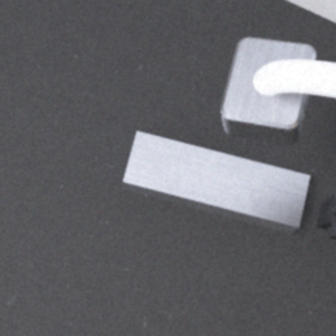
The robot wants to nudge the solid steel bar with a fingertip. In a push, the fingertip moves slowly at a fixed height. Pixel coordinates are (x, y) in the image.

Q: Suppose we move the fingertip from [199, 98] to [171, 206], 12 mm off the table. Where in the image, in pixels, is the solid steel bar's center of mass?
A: [214, 182]

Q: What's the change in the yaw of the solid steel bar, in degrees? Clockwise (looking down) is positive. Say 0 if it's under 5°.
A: -44
